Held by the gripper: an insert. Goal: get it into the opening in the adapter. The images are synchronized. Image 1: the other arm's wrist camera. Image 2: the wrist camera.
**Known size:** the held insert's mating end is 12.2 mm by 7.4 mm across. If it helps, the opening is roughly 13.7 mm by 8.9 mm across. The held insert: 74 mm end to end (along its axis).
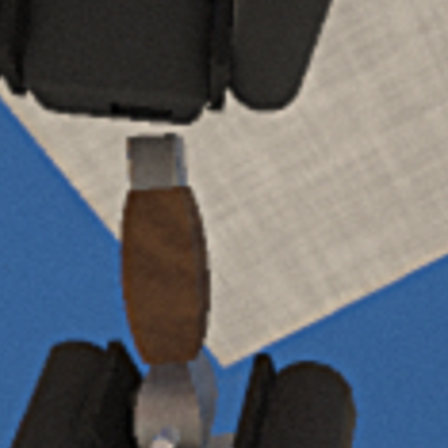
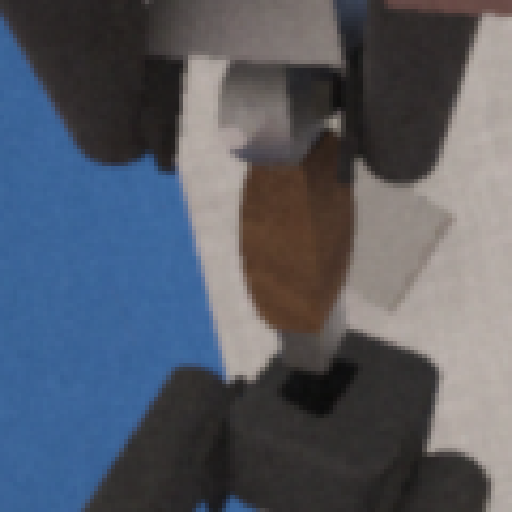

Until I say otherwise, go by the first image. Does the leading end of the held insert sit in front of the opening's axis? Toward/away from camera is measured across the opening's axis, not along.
No
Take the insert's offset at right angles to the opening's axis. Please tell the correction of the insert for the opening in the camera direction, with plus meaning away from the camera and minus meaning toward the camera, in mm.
-3.1 mm
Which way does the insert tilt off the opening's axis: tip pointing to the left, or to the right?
Left
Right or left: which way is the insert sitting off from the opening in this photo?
right
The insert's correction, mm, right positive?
-2.6 mm
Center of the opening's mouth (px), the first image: [140, 111]
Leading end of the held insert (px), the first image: [156, 136]
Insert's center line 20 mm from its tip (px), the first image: [167, 267]
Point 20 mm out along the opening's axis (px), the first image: [130, 245]
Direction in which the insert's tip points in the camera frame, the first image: [-0.08, -1.00, -0.05]
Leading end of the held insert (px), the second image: [313, 348]
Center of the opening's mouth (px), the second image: [318, 382]
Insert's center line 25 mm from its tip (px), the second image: [298, 201]
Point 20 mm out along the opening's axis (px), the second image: [326, 276]
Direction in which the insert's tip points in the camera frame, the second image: [0.02, 0.83, 0.55]
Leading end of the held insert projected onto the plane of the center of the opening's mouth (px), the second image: [312, 364]
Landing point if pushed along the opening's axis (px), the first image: [157, 115]
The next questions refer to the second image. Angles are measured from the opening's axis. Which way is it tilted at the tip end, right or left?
right
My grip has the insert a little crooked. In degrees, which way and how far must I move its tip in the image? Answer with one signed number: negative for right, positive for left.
8°
